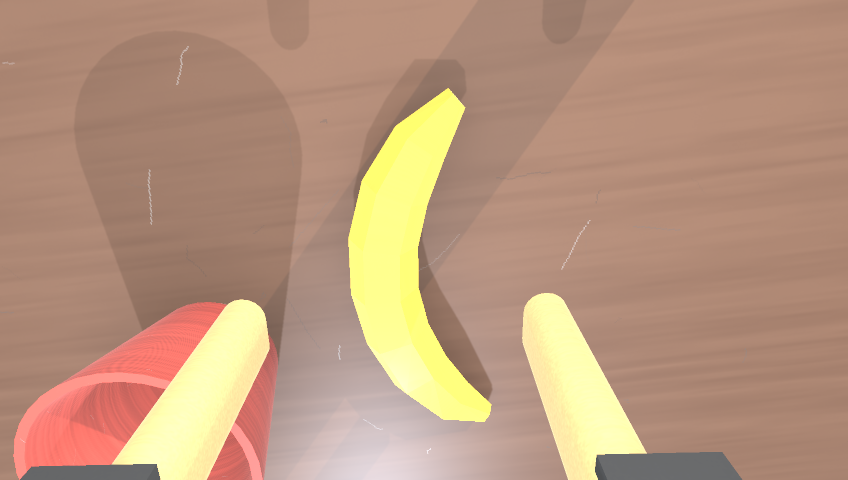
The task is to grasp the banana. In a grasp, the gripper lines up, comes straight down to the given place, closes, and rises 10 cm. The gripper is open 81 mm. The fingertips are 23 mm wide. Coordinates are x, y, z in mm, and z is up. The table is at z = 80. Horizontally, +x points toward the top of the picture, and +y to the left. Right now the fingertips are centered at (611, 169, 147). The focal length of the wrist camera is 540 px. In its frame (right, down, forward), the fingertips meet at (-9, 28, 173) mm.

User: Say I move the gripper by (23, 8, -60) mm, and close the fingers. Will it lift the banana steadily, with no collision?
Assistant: Yes.
